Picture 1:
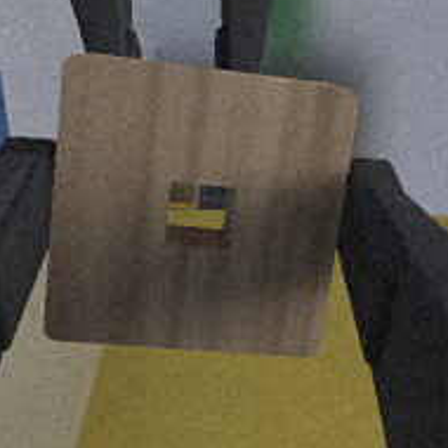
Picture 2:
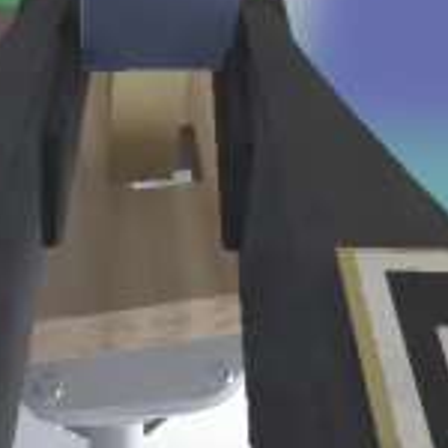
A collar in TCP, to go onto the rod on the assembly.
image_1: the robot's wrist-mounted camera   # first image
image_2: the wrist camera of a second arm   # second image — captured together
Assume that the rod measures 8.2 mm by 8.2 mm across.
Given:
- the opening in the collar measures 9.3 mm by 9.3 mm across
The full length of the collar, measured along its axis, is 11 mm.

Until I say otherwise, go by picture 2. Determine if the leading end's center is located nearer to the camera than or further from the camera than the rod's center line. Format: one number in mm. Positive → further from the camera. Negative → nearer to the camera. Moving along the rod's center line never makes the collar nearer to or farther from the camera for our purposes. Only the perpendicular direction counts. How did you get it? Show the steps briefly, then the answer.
Leading end at (164,155), rod at (138,159)
Gap along the axis ≈ 1.8 mm
Pushed straight on, it lands at (165,147)
Its miss has a component of 14.9 px further from the camera
Scale that way ≈ 6.22 px/mm
Offset = 14.9 / 6.22 = 2.4 mm
So: 2.4
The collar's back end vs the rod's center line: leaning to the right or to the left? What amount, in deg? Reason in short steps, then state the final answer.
Leading end at (164,155)
10 mm back along its center line: (163,195)
If it were straight, that would be at (159,197)
The difference has a component of 3.4 px to the right
At about 7.07 px/mm, that's 3.4 / 7.07 = 0.5 mm
Its back end leans asin(0.5 / 10) = 3° that way, so its leading end points to the left
So: right, 3°
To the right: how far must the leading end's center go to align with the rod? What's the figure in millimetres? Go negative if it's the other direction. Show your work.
Leading end at (164,155), rod at (138,159)
Gap along the axis ≈ 1.8 mm
Pushed straight on, it lands at (165,147)
Its miss has a component of 26.2 px to the right
Scale that way ≈ 7.64 px/mm
Offset = 26.2 / 7.64 = 3.4 mm
So: -3.4
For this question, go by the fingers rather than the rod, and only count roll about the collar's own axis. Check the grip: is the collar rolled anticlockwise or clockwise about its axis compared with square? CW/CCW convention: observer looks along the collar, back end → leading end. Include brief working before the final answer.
Across its leading end, its midline runs from (6,172) to (313,139)
Square in the fingers, that would run from (6,165) to (315,146)
So it's rolled about 3° clockwise
So: clockwise
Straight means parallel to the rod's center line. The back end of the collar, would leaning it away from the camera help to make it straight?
No
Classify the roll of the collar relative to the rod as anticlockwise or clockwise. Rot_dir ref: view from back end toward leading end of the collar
clockwise
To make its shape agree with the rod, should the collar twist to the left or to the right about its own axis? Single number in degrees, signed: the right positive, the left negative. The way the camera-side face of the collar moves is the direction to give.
-3
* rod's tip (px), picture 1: (174,183)
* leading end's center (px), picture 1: (197,198)
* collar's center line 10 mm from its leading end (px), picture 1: (199,213)
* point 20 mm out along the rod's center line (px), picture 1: (167,209)
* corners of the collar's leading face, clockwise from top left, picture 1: (75,50), (341,85), (304,328), (55,310)
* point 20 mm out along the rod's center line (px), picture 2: (130,241)
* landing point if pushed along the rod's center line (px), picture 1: (197,196)
